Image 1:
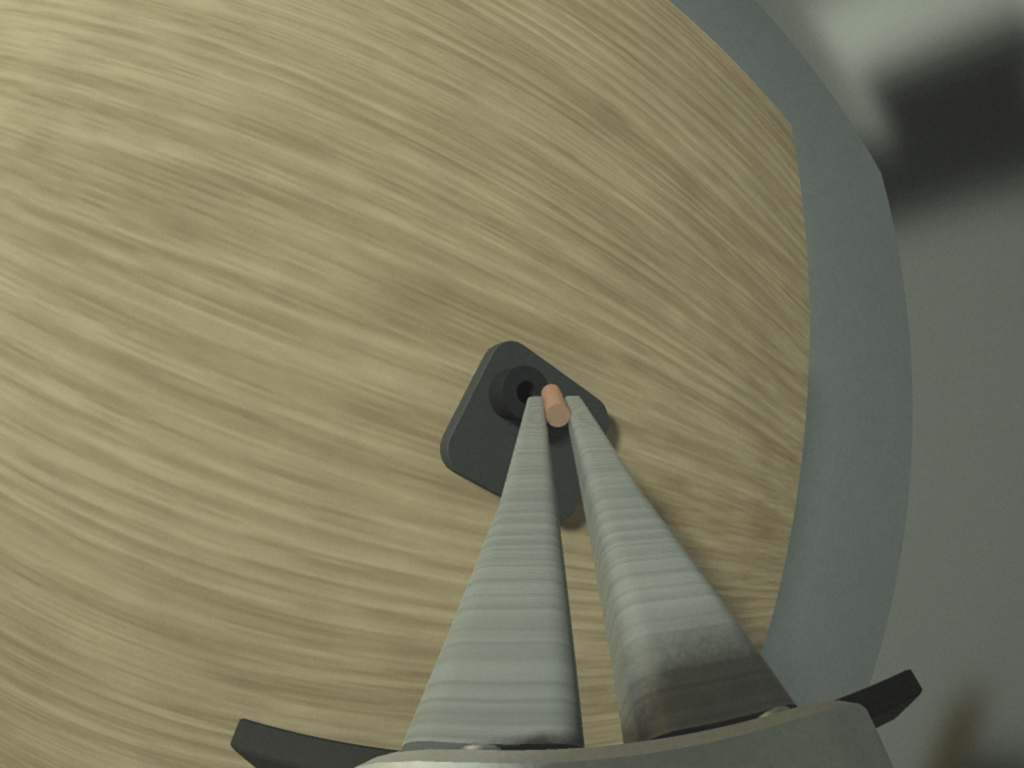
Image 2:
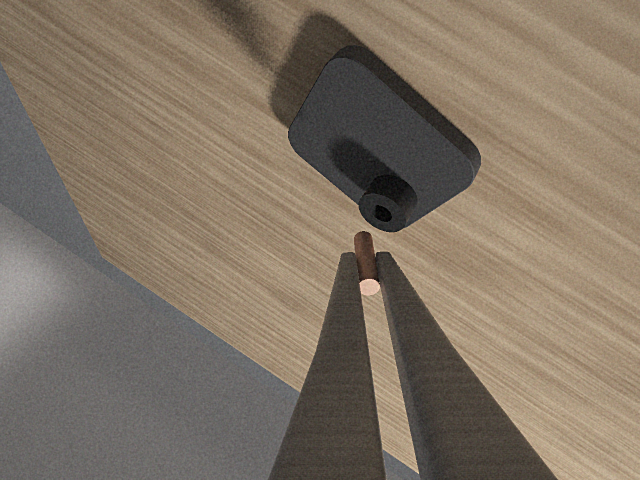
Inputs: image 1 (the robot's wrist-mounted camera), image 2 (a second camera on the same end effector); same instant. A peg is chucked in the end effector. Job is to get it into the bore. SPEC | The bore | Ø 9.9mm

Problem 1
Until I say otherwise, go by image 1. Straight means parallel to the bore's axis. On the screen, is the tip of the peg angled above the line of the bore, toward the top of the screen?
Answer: Yes

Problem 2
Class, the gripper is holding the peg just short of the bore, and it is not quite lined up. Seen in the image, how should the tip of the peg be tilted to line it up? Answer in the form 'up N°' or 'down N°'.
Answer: down 13°

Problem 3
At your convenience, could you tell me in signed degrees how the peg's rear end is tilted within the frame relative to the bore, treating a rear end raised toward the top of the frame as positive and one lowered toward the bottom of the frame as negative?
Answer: -13°

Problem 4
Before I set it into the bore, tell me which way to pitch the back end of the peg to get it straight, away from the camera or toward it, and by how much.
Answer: Away from the camera by 32°

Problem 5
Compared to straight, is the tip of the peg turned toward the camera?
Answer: No

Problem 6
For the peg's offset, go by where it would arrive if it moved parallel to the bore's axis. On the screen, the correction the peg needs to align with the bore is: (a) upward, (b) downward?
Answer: (a) upward
